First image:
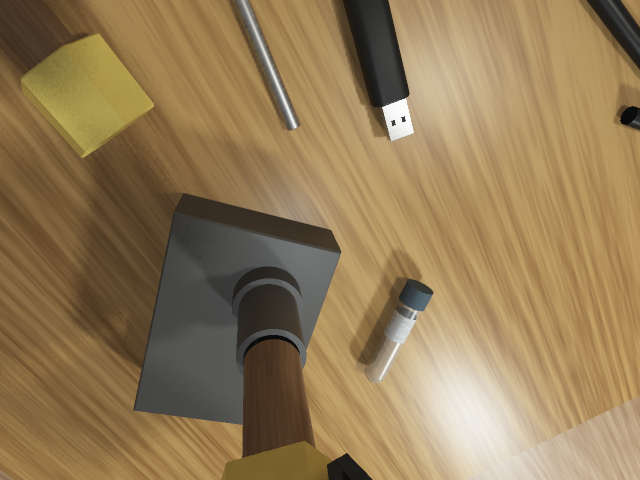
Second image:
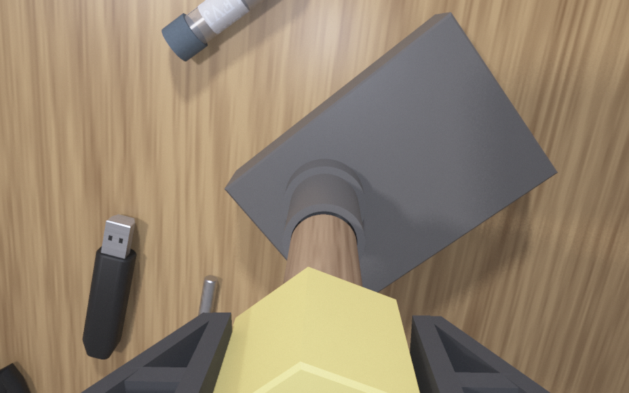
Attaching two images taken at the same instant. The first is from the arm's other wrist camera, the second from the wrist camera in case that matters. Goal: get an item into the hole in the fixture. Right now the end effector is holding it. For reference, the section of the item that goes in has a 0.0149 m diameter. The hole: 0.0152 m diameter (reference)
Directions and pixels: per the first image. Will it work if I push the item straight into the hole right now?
Yes. It's lined up and straight, so slide it straight in.
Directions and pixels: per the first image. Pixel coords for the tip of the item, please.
(272, 363)
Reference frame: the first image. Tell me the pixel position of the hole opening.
(271, 358)
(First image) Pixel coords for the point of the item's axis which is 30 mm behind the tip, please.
(279, 457)
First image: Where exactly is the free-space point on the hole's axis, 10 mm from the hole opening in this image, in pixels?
(273, 384)
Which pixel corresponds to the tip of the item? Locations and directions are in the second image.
(323, 245)
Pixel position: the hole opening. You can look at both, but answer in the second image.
(323, 242)
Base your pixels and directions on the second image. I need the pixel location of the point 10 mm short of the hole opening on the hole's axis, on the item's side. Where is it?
(323, 261)
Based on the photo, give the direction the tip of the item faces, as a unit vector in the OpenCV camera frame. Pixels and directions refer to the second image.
[0.02, -0.31, 0.95]
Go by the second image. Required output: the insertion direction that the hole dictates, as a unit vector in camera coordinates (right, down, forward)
[0.02, -0.31, 0.95]
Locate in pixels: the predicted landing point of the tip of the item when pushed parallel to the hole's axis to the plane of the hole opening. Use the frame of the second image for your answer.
(323, 242)
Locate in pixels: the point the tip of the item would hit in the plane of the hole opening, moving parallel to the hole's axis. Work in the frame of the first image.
(272, 358)
